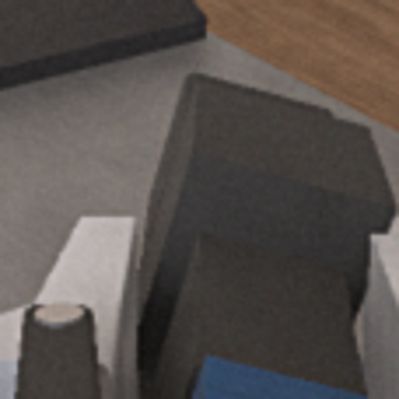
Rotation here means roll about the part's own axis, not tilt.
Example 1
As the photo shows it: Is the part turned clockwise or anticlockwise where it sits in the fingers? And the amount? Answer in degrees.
16° clockwise
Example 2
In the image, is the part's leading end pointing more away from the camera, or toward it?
Away
